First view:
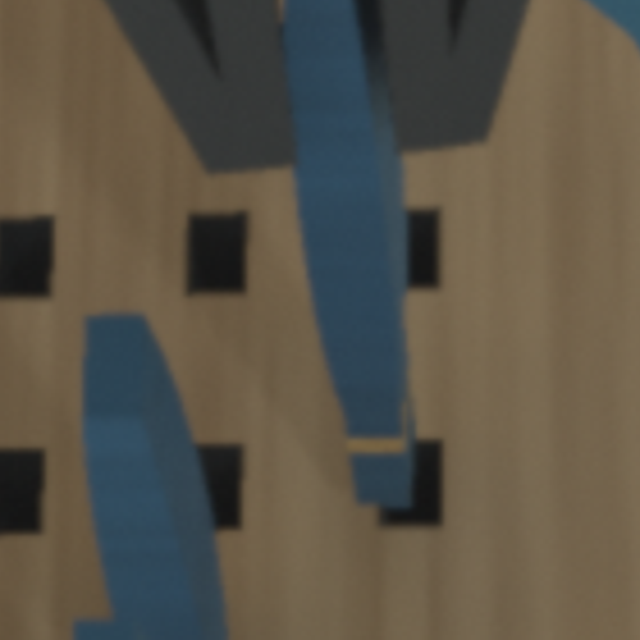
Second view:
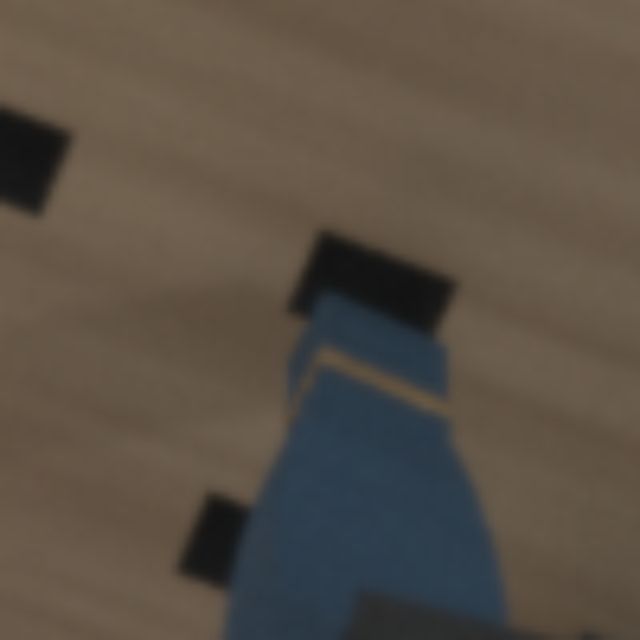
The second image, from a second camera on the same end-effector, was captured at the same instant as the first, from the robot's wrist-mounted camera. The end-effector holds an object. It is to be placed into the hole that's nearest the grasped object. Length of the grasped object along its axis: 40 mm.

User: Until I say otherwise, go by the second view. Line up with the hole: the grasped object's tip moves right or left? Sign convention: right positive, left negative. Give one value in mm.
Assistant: 0.1
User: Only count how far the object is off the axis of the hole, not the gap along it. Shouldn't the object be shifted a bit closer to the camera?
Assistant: Yes
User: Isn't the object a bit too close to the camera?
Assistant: No
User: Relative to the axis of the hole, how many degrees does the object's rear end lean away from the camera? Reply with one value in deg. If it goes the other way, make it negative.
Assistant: 0
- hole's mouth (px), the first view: (410, 483)
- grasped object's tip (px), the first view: (386, 468)
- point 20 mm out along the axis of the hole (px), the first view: (384, 246)
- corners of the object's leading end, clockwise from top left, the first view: (362, 427), (416, 429), (410, 509), (356, 507)
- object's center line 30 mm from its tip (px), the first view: (339, 80)
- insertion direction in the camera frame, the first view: [0.02, 0.35, 0.94]
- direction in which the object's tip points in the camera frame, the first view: [0.02, 0.35, 0.94]
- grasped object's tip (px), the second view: (368, 350)
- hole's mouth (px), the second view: (372, 296)
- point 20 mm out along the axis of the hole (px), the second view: (370, 547)
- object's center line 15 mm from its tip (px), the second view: (366, 539)
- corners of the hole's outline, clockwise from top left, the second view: (320, 227), (460, 281), (423, 365), (283, 312)
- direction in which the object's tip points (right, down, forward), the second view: [-0.01, -0.24, 0.97]
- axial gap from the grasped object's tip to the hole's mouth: 2.0 mm
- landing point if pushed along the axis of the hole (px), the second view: (368, 328)
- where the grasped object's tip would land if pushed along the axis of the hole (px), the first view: (388, 489)
